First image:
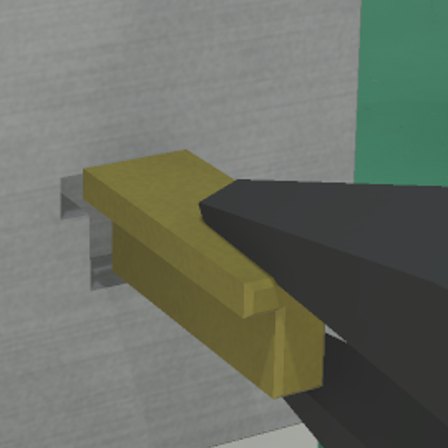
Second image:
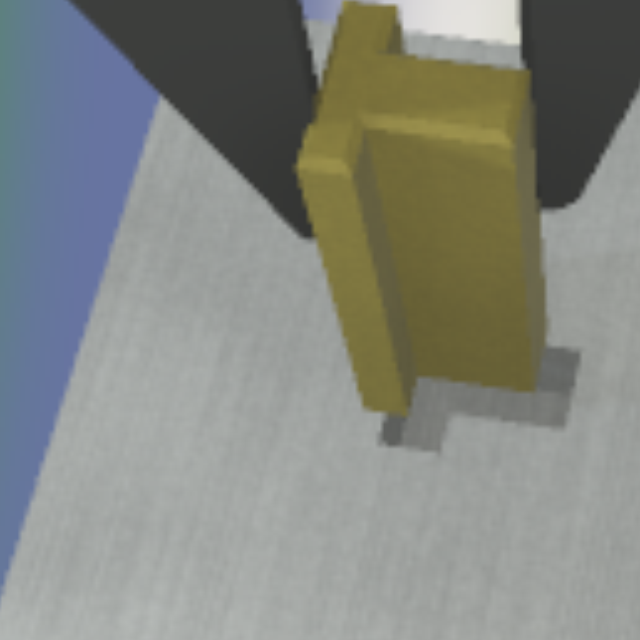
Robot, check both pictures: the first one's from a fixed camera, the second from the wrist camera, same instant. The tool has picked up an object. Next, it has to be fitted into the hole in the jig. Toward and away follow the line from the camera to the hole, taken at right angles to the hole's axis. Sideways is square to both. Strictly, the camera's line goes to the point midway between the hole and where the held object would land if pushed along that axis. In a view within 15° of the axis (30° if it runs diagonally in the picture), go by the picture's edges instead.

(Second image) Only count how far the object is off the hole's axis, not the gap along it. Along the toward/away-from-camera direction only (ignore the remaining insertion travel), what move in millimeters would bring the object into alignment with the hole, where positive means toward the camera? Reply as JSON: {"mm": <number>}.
{"mm": 2}
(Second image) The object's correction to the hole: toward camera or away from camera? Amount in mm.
Toward camera, 2 mm.
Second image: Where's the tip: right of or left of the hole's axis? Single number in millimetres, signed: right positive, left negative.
-2
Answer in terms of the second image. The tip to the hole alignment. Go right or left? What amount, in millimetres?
2 mm right
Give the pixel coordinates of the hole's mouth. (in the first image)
[118, 226]
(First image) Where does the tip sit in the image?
[132, 210]
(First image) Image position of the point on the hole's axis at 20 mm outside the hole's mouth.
[211, 295]
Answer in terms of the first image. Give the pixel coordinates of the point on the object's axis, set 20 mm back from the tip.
[227, 279]
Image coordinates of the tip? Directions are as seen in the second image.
[461, 353]
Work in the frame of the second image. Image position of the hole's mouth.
[485, 376]
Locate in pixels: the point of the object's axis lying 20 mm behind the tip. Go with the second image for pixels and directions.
[439, 213]
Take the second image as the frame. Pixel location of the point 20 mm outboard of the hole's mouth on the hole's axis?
[465, 240]
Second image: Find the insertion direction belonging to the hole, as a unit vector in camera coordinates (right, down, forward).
[0.07, 0.38, 0.92]
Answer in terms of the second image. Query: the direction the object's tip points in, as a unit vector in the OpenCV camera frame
[0.06, 0.38, 0.92]
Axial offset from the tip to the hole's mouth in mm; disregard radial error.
1 mm
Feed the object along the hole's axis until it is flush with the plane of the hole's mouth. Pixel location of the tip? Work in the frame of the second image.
[462, 360]
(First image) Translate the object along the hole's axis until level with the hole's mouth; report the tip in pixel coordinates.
[127, 207]
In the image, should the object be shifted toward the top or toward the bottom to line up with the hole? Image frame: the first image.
Toward the bottom
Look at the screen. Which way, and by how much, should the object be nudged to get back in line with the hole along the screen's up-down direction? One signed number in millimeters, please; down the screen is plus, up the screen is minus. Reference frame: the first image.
+2 mm
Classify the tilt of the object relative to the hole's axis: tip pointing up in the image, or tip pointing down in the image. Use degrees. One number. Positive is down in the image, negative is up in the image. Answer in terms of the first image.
-0.2
